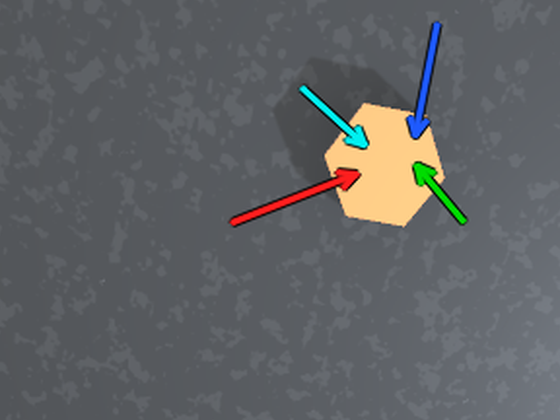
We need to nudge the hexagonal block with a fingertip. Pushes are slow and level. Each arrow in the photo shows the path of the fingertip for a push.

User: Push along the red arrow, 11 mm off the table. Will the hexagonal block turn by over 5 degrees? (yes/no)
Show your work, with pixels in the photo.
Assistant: The push goes from [233, 222] to [355, 174].
In the photo, it goes mostly right.
The center of mass is at [383, 165].
The push's line passes through the center of mass.
Pushing right, through the center of mass, slides it with almost no turn.
Answer: no
